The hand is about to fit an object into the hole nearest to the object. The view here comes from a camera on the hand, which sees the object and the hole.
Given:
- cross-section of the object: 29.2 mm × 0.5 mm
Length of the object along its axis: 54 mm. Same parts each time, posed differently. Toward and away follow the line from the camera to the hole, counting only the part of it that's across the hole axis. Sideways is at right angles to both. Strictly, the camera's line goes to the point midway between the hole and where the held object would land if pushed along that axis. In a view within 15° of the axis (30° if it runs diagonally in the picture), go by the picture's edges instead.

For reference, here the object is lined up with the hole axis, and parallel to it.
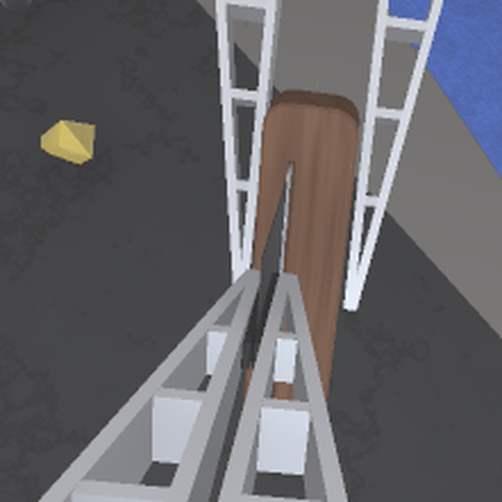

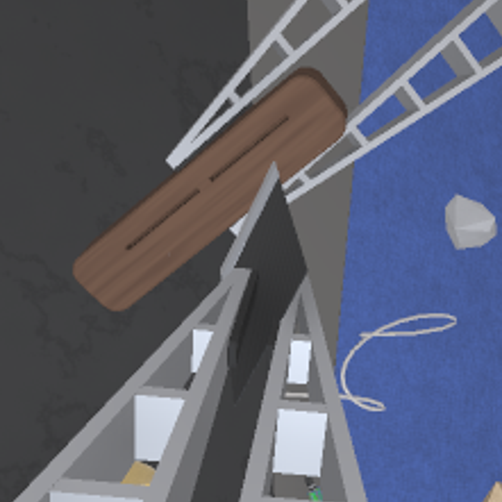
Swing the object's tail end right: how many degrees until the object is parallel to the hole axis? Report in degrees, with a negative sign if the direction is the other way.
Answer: -12
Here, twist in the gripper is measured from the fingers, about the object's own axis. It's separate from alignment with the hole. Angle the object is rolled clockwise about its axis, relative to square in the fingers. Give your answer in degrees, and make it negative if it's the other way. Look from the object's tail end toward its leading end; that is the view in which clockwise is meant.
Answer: +21
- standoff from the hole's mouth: 53 mm

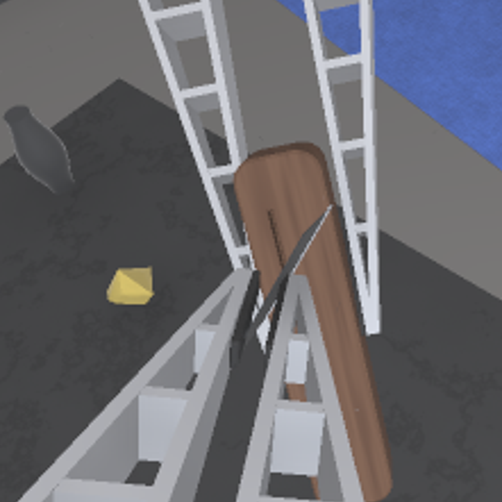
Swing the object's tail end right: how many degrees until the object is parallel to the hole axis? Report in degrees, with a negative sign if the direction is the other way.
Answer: +4
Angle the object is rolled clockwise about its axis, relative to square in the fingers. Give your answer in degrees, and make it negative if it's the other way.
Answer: +24
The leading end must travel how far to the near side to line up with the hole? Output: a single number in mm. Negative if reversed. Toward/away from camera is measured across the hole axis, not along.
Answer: -7
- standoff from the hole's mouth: 8 mm

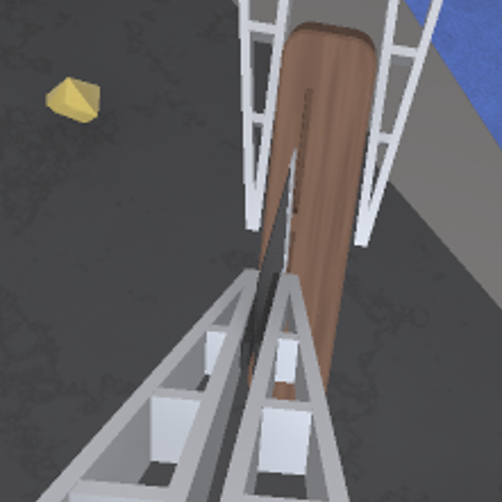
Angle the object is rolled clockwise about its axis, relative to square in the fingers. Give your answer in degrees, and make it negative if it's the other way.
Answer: 0
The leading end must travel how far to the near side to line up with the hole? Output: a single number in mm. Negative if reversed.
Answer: +10
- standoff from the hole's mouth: 10 mm

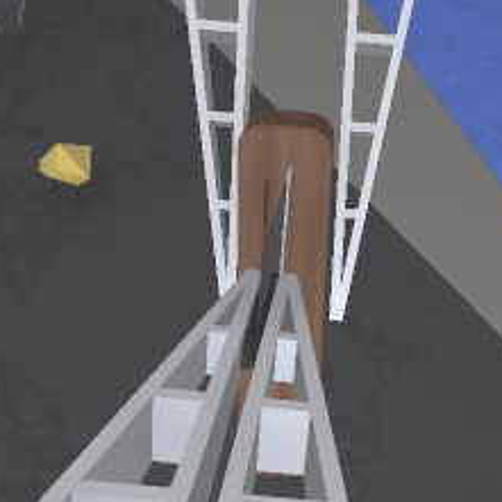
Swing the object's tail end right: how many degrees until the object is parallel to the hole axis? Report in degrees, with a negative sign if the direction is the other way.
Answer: 0
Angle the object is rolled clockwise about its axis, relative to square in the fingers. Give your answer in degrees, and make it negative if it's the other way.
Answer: 0
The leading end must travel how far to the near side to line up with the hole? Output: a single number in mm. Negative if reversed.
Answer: -7
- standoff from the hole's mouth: 3 mm

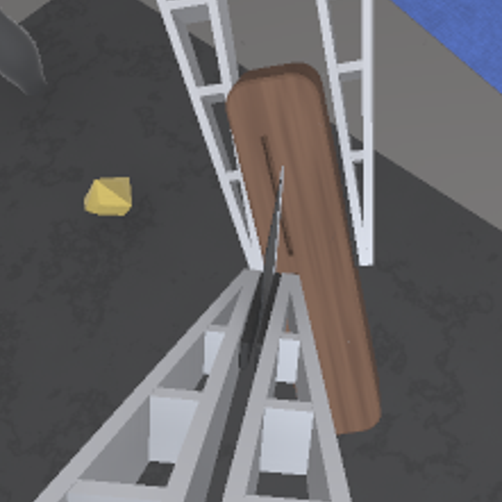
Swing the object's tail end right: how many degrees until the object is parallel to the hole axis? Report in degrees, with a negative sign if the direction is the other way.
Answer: -2
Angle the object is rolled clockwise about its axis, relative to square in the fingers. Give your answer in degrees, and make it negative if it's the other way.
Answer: 0
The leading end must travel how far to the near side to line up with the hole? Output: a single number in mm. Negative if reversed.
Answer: +4
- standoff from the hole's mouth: 8 mm

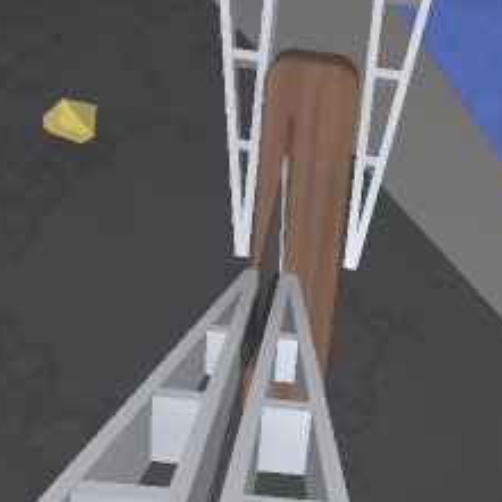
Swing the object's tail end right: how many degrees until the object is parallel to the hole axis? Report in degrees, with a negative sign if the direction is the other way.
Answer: -2
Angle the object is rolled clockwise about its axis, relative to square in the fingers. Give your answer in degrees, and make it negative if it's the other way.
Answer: -2
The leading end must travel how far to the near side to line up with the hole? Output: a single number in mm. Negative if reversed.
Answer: +6
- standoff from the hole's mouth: 7 mm

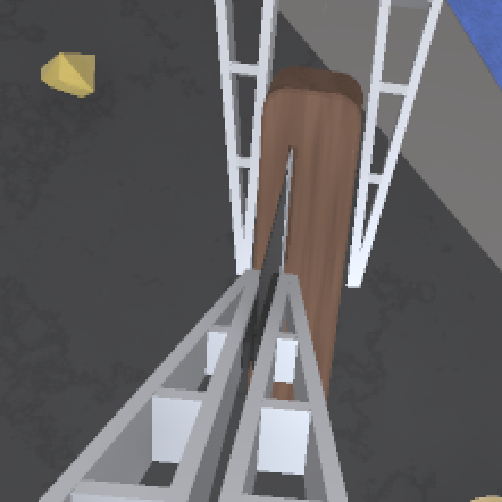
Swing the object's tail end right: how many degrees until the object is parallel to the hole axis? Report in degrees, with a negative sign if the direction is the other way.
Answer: 0
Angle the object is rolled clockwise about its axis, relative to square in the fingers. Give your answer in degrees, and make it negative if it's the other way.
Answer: 0
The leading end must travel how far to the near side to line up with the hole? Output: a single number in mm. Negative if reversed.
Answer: 0
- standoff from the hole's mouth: 0 mm
